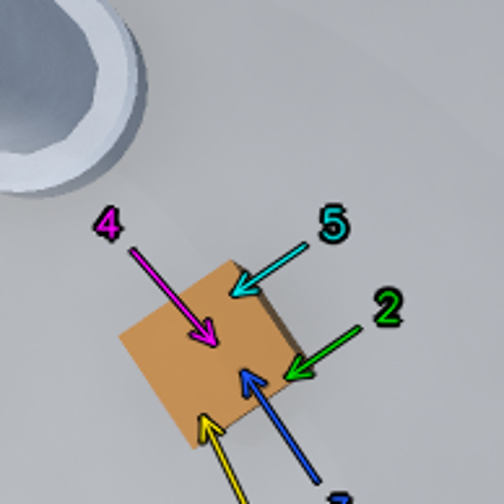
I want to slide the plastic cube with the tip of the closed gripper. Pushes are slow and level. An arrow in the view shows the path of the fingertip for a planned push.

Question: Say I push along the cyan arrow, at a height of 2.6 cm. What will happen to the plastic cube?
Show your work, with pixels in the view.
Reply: The push goes from [304, 245] to [234, 294].
In the view, it goes mostly left.
The center of mass is at [222, 352].
The push's line passes above the center of mass.
Pushing left, above the center of mass, turns it counterclockwise.
Answer: It slides, and turns counterclockwise by about 25° (seen from above).
